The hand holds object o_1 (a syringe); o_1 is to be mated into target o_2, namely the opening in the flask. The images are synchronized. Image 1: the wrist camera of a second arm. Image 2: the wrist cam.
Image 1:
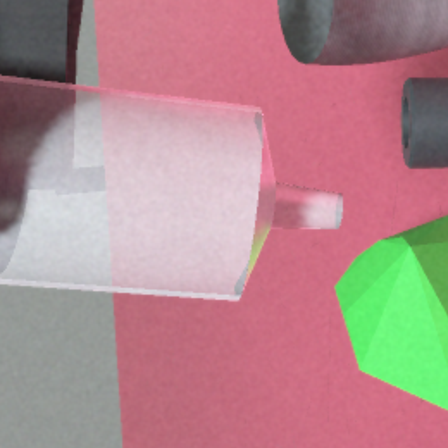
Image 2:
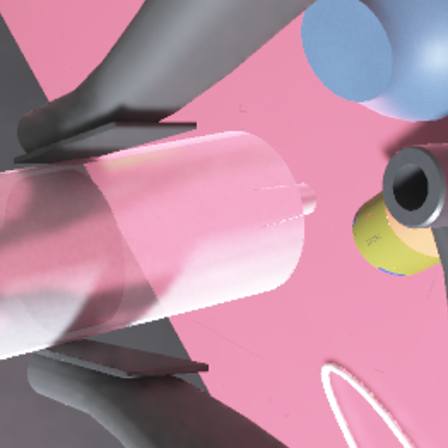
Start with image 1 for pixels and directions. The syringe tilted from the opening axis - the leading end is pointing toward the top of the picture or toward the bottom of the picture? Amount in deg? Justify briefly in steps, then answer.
Leading end at (338, 211)
30 mm back along its center line: (88, 187)
If it were straight, that would be at (92, 215)
The difference has a component of 30.0 px toward the top of the picture
At about 8.43 px/mm, that's 30.0 / 8.43 = 3.6 mm
Its back end leans asin(3.6 / 30) = 7° that way, so its leading end points toward the bottom of the picture
Final answer: Down, 7°
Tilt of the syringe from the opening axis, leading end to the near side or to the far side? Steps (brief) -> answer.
If it were straight, the syringe would be seen about 87° from end-on
It's seen about 79° from end-on
Its back end leans 87 - 79 = 8° to the near side, so its leading end points to the far side
Final answer: Far side
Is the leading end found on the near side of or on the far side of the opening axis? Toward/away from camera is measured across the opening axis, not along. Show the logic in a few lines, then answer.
Image 1: leading end at (338, 211), opening at (405, 122)
Image 2: leading end at (304, 198), opening at (410, 187)
Let g be the gap along the axis, d the offset away from image 1's camera, and s the offset downward in image 1
s ≈ 10.9 mm
In image 1 it looks 8.5 mm out along the axis: 0.99 g + 0.12 d - 0.01 s = 8.5
In image 2 it looks 0.7 mm across the axis (down is positive): -0.98 d + 0.2 s = 0.7
Solving: g = 8.5 mm, d = 1.5 mm
Final answer: Far side
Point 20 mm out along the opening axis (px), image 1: (244, 124)
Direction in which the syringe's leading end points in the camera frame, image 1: [0.97, 0.12, 0.23]
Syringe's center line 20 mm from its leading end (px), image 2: (192, 223)
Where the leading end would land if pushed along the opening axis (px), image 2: (355, 195)
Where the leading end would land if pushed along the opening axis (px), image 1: (405, 210)
